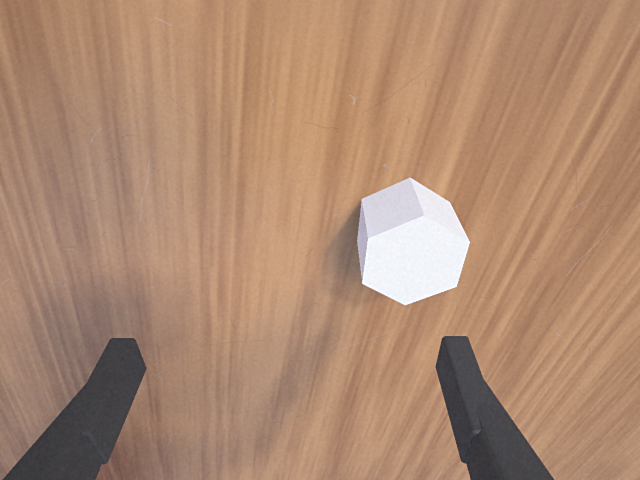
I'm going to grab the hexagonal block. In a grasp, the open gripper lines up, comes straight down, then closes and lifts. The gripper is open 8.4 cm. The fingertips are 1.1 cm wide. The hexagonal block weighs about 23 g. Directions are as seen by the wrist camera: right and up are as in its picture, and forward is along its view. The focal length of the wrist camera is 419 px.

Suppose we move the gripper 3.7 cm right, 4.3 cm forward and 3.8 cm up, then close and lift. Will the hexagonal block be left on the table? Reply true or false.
false

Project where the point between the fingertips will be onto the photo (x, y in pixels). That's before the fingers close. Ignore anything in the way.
(392, 224)

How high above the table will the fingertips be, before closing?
0.3 cm

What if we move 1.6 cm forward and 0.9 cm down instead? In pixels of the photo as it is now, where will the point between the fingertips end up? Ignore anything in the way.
(293, 365)
